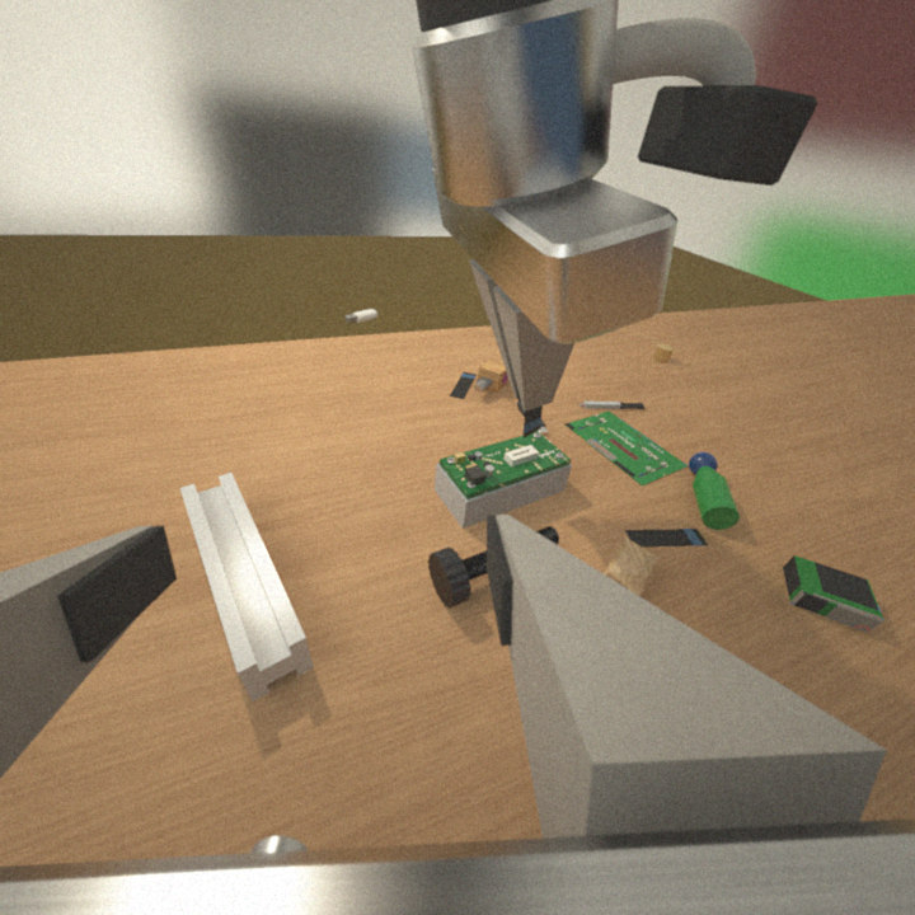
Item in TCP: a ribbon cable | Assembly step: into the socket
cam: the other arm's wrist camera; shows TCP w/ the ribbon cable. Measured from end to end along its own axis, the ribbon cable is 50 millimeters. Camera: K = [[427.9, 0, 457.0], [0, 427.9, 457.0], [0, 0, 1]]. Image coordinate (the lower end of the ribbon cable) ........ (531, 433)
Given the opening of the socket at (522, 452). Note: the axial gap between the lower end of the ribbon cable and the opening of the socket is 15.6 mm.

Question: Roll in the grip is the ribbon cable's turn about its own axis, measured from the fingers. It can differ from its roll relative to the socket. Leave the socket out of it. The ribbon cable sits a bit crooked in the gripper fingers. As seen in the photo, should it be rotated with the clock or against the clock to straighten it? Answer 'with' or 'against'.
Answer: with
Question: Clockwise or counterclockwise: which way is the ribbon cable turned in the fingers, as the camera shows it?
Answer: counterclockwise
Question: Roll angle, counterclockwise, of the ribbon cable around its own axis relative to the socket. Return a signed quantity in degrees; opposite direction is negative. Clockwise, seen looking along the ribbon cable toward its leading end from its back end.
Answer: 5
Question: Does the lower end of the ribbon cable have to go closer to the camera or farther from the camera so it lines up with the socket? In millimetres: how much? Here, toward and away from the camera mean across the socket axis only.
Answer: closer, 1.0 mm
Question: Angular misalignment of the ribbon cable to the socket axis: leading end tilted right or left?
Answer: right
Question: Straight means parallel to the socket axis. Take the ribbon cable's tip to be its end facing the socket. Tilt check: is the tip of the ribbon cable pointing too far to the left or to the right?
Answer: right
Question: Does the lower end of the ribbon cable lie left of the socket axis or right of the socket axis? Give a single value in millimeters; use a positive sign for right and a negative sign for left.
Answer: 3.2
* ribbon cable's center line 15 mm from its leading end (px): (533, 414)
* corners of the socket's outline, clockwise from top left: (512, 454), (530, 449), (531, 450), (513, 456)
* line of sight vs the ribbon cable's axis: 48 degrees
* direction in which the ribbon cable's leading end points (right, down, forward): [0.06, 0.71, 0.70]
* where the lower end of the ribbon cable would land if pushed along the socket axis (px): (527, 452)
